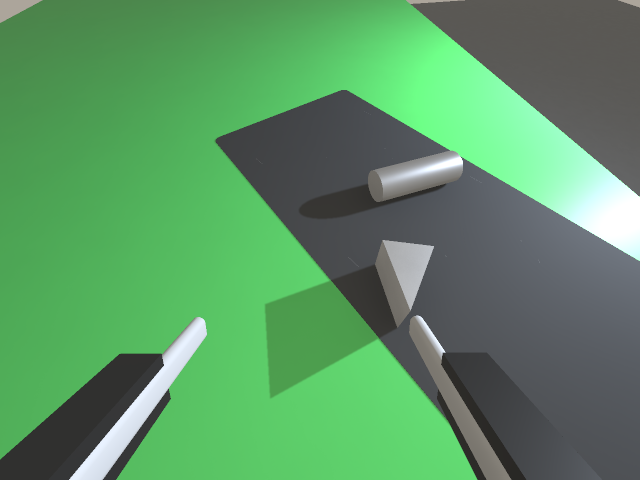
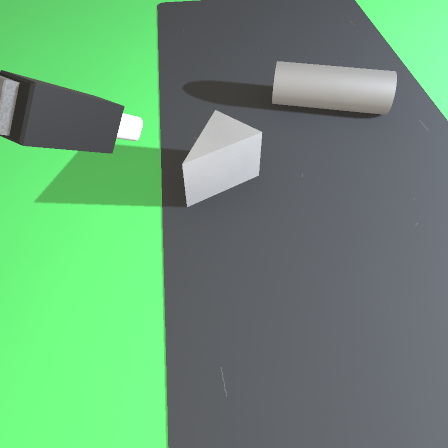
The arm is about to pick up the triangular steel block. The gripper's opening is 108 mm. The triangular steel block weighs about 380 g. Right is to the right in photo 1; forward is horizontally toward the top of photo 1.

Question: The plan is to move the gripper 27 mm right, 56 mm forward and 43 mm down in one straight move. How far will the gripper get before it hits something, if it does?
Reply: About 58 mm
